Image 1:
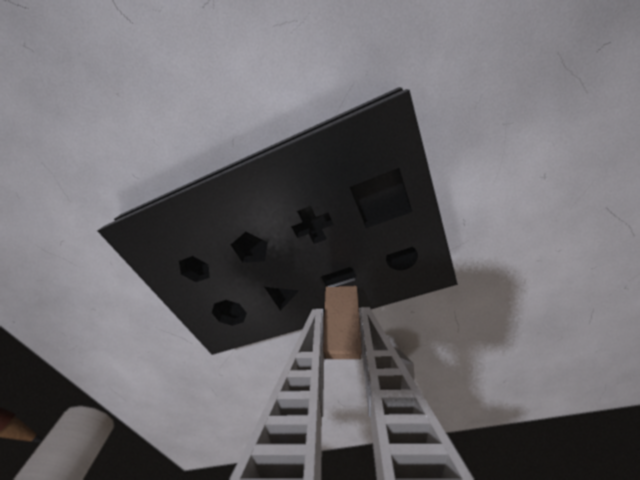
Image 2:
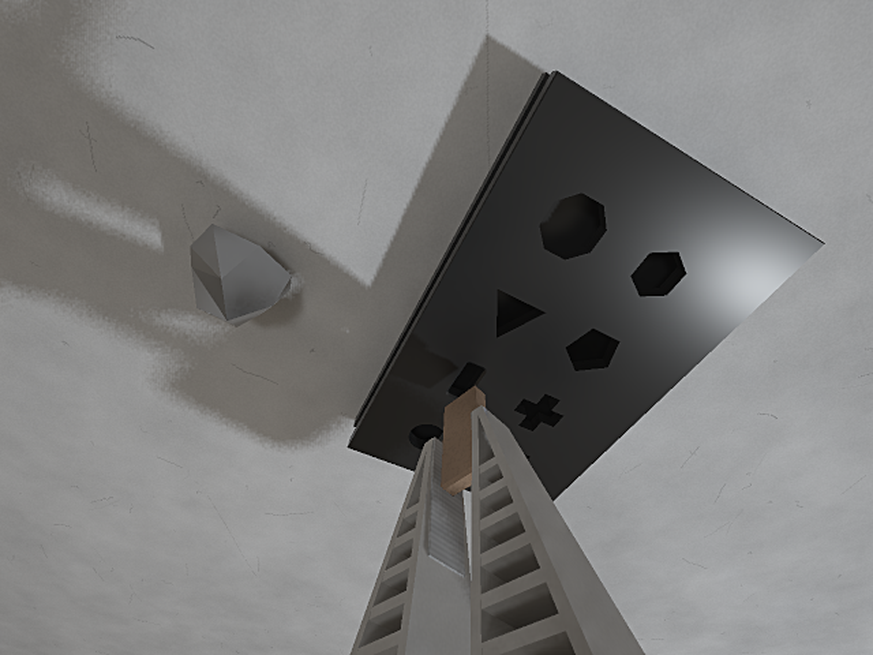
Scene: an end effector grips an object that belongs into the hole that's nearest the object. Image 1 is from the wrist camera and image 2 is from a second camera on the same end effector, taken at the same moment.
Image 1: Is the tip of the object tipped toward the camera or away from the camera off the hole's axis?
toward
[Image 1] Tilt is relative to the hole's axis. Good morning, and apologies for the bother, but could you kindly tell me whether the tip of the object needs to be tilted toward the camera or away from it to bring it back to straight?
Away
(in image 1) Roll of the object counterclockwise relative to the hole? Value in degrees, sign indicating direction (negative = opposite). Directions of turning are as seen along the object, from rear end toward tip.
-19
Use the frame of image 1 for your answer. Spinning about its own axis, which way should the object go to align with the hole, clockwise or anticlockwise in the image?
It should go anticlockwise.
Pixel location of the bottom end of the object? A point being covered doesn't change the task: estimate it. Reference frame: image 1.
(341, 289)
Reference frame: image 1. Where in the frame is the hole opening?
(338, 278)
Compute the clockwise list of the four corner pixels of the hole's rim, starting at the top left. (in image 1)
(320, 277), (351, 267), (356, 278), (326, 287)
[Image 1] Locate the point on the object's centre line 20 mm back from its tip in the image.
(341, 322)
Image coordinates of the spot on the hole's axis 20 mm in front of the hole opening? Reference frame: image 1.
(339, 305)
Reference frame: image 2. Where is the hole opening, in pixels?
(465, 382)
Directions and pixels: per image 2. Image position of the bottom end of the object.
(464, 399)
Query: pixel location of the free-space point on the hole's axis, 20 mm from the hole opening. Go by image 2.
(467, 420)
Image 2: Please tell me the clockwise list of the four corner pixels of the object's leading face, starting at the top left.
(445, 406), (474, 385), (483, 393), (454, 413)
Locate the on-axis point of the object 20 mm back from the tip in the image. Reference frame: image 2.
(465, 439)
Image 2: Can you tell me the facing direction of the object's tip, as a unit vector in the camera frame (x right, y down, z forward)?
[0.05, -0.46, 0.89]
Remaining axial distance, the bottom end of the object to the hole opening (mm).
8.9 mm
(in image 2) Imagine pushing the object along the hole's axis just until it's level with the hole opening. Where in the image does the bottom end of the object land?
(463, 383)
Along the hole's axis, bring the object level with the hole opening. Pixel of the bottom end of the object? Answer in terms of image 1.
(340, 277)
